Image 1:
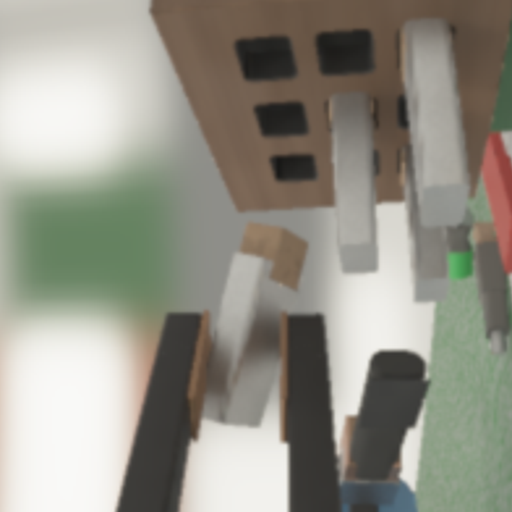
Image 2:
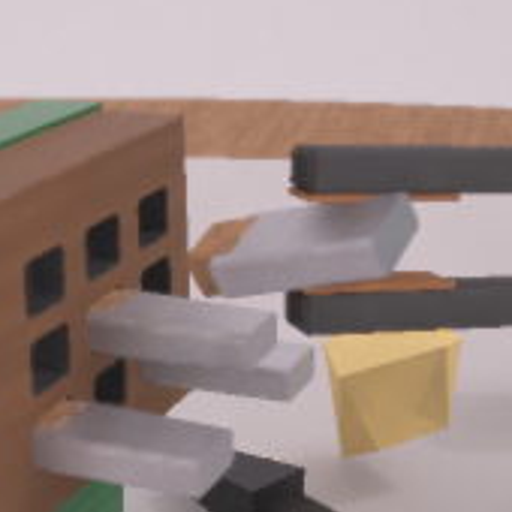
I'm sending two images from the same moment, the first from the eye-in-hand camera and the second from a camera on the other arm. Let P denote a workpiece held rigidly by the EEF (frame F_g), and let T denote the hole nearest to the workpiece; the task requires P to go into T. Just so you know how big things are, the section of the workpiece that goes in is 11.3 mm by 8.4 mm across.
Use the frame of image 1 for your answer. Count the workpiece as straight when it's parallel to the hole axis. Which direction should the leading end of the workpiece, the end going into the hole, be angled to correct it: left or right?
left

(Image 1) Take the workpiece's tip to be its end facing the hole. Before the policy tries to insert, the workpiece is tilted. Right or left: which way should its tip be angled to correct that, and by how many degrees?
Left, 15 degrees

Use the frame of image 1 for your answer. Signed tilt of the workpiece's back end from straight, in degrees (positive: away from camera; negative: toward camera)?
+13°

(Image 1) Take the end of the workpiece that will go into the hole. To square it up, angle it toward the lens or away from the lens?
Away from the lens

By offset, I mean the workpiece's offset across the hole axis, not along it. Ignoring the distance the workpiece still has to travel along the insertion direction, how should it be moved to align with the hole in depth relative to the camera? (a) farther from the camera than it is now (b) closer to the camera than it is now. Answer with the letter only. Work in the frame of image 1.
b

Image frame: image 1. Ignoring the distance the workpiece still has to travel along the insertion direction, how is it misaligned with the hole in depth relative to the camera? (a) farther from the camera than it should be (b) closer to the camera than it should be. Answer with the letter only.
a
